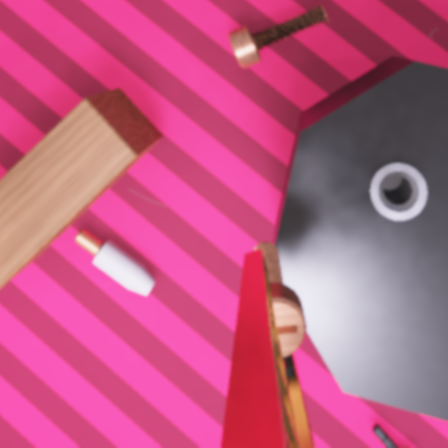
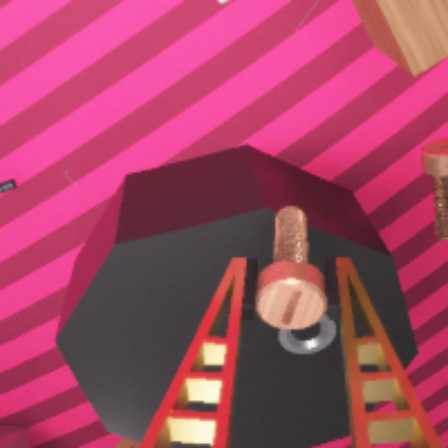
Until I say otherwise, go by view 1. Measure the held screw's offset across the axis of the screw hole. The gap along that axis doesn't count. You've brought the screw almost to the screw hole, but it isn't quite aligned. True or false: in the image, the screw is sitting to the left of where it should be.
True

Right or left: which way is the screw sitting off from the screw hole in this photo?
left

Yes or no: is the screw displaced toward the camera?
No

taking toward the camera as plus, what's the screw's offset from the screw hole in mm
-11 mm

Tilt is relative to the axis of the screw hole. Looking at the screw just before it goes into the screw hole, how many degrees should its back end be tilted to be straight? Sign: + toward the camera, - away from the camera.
+9°

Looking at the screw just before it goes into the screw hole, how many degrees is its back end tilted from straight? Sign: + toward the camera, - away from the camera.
-9°
